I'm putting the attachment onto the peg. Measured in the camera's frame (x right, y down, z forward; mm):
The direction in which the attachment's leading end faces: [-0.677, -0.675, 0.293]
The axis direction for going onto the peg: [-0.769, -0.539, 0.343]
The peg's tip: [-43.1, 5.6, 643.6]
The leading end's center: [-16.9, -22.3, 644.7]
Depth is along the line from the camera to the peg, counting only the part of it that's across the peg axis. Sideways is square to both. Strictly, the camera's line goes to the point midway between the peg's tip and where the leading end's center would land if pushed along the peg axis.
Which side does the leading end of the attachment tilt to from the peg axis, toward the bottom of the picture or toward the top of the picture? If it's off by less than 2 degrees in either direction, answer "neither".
Up
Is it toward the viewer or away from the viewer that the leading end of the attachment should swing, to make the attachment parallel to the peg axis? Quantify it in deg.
Away, 3 degrees
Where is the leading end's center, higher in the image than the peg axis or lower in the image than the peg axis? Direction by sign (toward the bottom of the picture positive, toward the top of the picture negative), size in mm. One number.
-37.9
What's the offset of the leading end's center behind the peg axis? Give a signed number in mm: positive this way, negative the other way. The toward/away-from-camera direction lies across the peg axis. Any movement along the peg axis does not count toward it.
2.2
